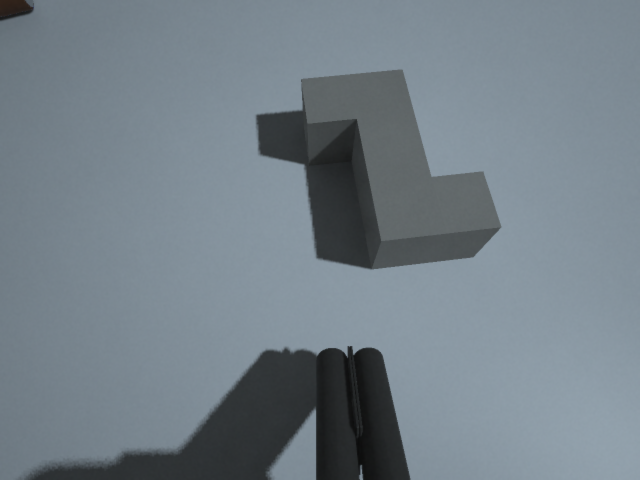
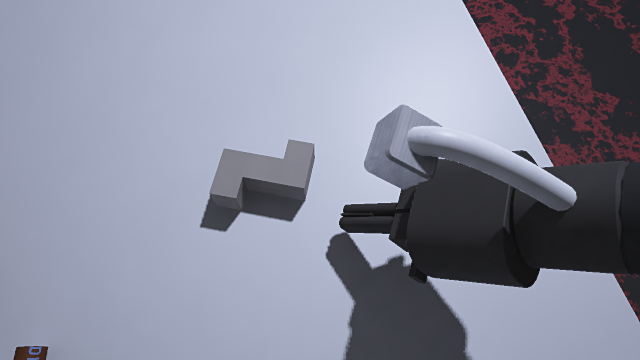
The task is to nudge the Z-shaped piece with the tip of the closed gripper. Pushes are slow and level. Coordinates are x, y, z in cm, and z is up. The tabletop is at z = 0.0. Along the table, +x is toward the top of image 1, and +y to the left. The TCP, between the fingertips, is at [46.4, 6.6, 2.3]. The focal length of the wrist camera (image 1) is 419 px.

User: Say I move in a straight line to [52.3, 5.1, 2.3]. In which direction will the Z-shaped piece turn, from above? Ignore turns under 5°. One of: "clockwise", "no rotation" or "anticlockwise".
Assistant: no rotation

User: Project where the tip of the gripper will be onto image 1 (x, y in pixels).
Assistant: [381, 207]

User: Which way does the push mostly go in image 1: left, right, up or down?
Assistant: up

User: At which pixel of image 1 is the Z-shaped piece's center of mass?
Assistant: [387, 168]

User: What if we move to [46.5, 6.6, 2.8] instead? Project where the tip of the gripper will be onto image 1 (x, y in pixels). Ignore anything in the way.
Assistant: [350, 362]

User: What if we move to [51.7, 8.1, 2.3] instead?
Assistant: [304, 221]
